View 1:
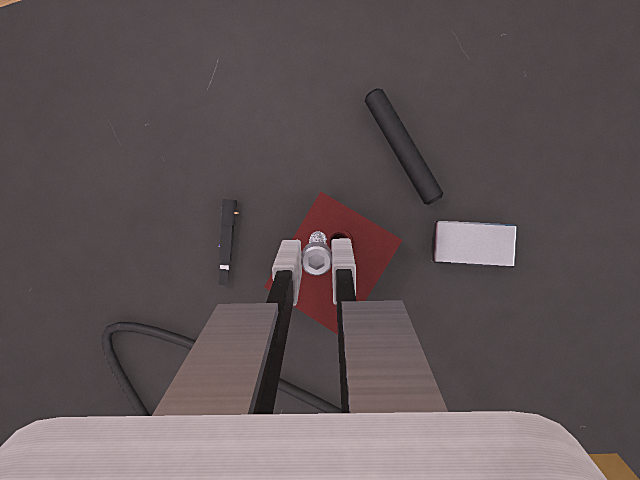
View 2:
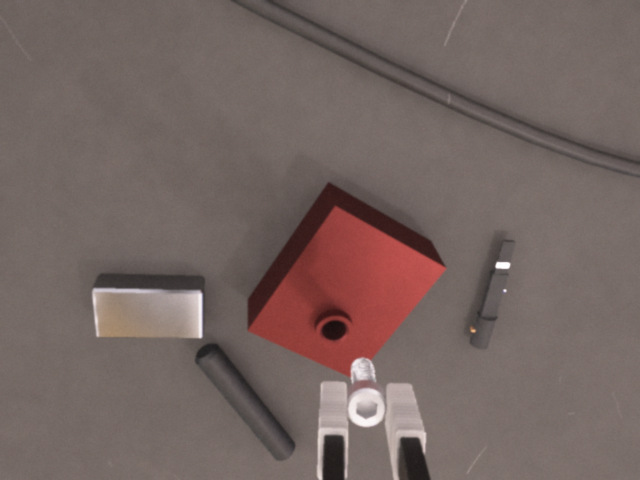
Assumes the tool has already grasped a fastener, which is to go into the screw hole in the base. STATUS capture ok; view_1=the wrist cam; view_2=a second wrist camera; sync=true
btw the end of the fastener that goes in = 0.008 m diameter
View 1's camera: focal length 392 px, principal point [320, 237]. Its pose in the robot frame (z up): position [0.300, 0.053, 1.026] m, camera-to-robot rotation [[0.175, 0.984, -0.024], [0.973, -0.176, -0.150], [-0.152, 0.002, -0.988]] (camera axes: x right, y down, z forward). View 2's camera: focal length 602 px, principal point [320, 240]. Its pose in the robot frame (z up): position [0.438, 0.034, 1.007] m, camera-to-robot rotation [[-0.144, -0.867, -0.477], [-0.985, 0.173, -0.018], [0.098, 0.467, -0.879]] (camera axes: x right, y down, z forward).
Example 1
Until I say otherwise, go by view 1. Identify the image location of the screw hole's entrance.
[338, 242]
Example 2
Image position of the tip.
[318, 239]
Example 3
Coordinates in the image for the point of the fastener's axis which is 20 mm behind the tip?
[317, 252]
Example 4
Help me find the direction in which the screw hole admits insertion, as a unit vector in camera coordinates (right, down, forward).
[0.15, 0.00, 0.99]
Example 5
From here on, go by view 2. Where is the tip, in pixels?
[362, 367]
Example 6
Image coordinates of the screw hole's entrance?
[334, 331]
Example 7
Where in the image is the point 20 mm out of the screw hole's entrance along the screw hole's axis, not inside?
[341, 366]
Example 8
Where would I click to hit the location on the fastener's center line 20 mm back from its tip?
[364, 393]
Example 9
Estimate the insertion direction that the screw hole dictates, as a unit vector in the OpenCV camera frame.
[-0.10, -0.47, 0.88]
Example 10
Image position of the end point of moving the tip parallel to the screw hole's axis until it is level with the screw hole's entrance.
[354, 335]
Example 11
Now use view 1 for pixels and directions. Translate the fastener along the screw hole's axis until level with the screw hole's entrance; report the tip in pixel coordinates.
[323, 238]
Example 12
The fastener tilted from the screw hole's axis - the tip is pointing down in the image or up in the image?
up
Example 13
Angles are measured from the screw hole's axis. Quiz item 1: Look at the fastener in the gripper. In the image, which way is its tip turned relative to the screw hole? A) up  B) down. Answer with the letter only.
A
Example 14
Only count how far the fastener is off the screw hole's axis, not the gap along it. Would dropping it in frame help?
Yes
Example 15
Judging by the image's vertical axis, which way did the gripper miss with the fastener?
Up
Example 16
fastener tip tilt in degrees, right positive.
-7
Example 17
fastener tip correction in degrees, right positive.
7
